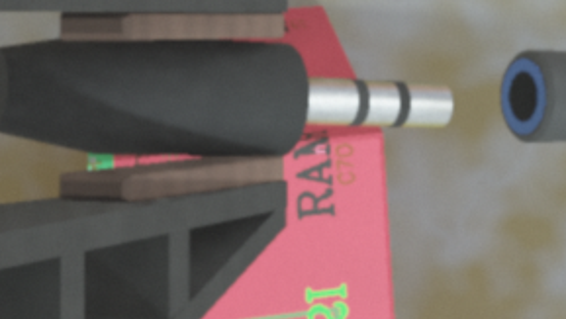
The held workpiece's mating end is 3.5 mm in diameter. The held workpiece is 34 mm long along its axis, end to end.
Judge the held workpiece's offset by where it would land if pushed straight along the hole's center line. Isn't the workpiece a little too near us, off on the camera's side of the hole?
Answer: No

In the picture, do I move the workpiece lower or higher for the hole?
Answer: Move it higher in the picture.

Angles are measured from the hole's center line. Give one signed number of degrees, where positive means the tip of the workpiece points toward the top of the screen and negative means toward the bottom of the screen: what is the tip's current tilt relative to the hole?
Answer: -2

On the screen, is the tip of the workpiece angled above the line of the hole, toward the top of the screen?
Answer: No
